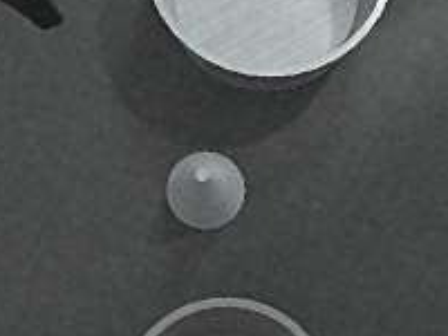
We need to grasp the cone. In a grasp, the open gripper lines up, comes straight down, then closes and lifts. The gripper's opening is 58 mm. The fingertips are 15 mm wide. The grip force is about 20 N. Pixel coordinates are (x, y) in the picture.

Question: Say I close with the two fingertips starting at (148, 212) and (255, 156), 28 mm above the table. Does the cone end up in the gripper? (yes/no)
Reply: yes
